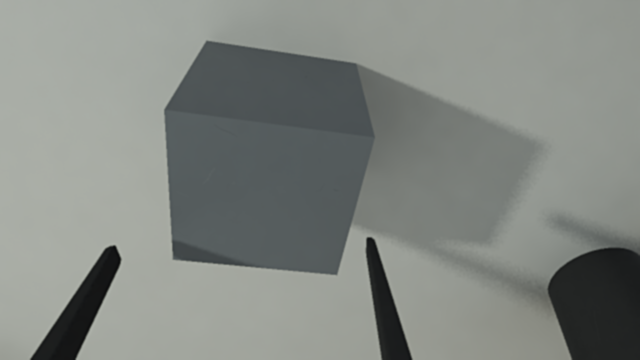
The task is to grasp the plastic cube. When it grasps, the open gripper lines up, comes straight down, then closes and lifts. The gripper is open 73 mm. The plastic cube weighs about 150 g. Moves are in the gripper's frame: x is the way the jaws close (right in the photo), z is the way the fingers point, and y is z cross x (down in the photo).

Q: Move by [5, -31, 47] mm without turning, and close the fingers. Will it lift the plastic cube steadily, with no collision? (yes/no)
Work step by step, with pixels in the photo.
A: Open fingertips: [156, 87] and [369, 81]
Their height above the table: 17 mm
Way in: clear.
The fingers overlap it by 39 mm from their tips.
Width at the pads: 56 mm
Once gripped, the pads press on it head-on.
Weight: about 150 g
Center of mass: [270, 155], 24 mm horizontally from the middle of where it's gripped
The pads can hold that.
Answer: yes

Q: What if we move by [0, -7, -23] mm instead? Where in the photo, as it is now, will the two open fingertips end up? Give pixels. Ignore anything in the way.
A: [74, 300] and [377, 290]

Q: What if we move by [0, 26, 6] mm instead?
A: [147, 293] and [360, 286]
